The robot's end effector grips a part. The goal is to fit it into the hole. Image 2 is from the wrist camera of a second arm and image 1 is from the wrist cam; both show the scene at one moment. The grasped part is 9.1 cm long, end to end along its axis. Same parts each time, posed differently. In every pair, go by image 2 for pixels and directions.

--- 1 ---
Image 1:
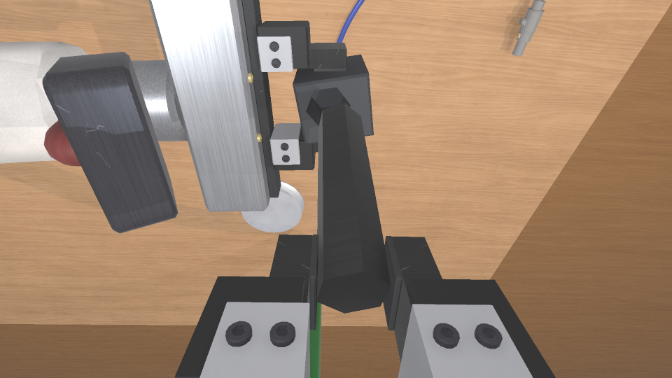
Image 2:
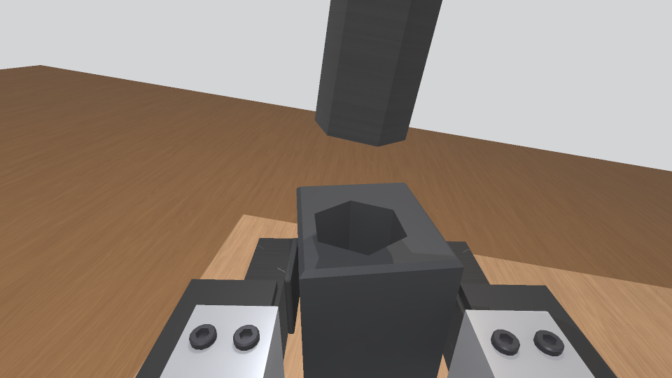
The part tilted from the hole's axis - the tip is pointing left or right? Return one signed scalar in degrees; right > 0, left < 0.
-8
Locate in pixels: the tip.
(359, 129)
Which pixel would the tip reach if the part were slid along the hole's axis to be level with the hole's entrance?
(355, 213)

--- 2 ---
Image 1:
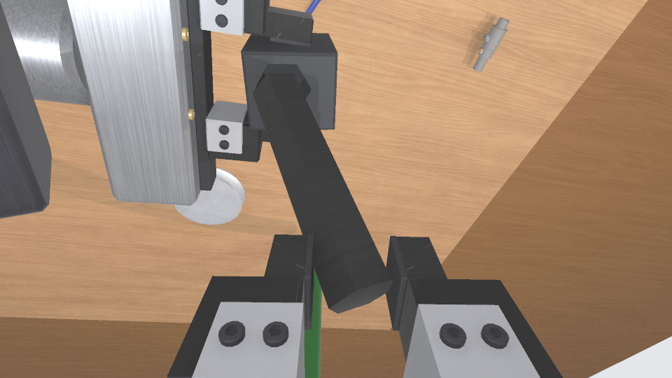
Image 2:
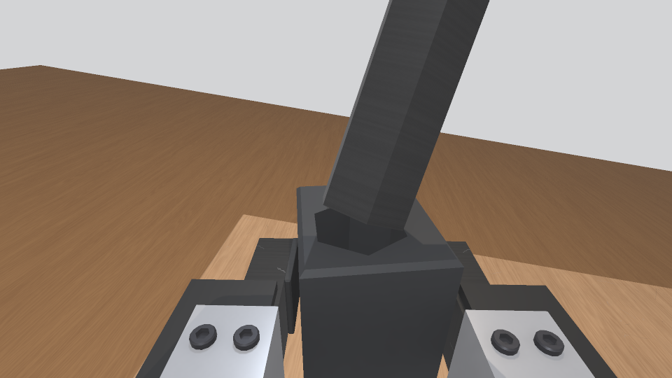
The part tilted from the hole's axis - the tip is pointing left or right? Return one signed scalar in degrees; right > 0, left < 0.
-16
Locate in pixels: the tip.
(360, 212)
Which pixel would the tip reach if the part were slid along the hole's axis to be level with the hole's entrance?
(359, 229)

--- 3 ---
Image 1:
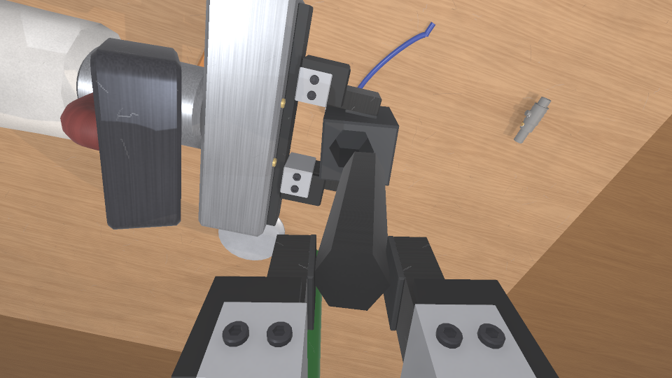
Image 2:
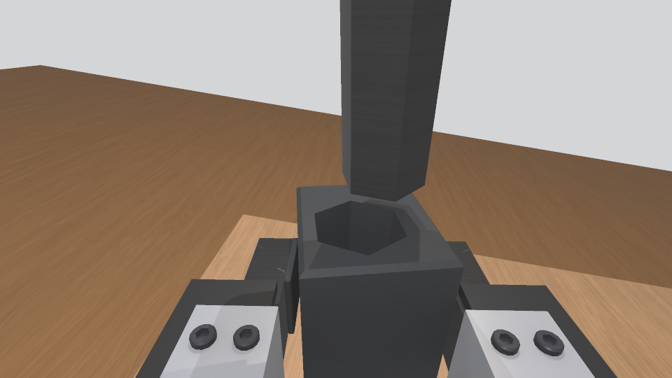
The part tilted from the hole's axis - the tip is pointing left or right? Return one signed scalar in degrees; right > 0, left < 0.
1
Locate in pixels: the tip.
(381, 178)
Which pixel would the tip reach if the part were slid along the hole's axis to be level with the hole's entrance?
(379, 208)

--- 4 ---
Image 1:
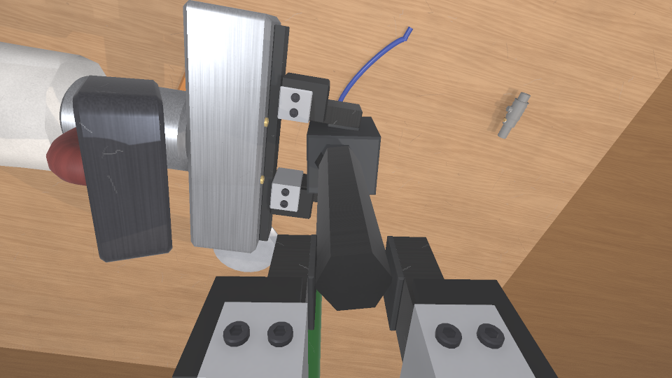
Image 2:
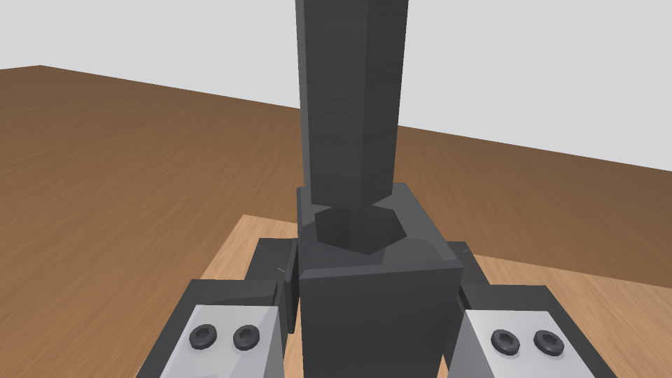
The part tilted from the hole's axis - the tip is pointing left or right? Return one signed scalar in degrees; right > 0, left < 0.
1
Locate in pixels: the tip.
(346, 188)
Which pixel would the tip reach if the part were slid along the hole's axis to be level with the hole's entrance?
(345, 222)

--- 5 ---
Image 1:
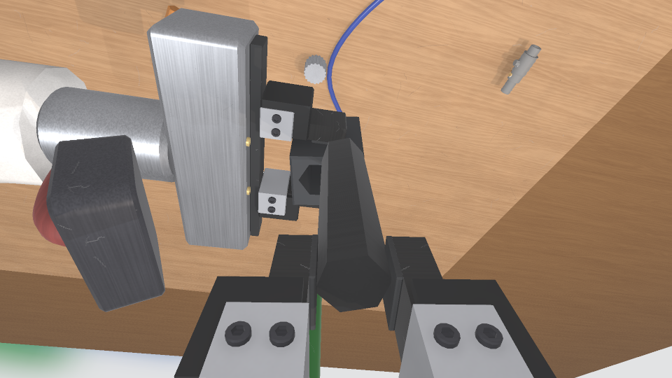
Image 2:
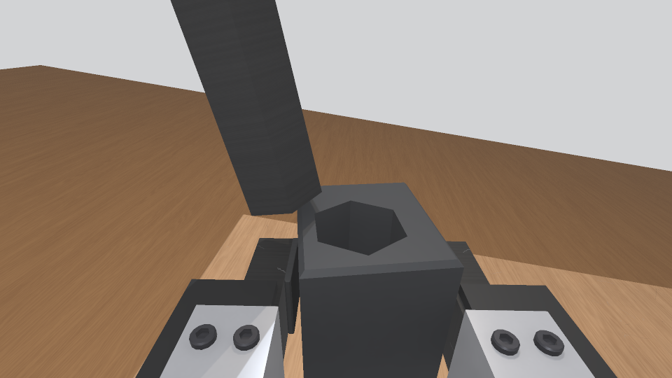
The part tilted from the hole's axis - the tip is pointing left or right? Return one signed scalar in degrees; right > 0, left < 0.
12
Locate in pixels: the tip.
(283, 195)
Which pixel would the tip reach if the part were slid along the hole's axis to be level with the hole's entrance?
(284, 205)

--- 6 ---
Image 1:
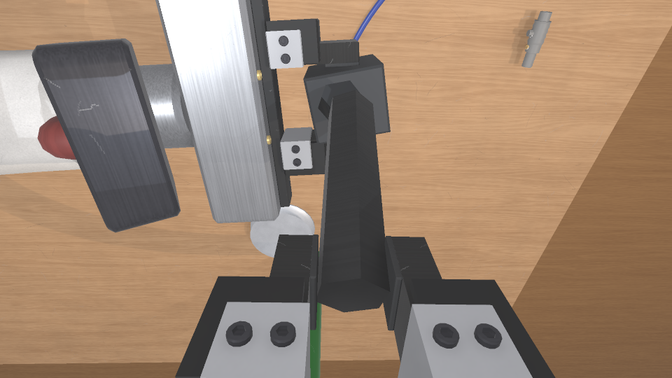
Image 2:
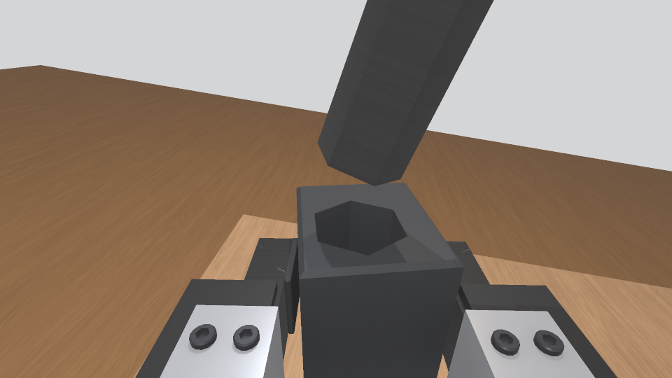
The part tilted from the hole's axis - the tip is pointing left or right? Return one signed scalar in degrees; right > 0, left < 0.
-19
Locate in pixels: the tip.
(358, 160)
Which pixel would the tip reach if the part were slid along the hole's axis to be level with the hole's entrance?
(355, 216)
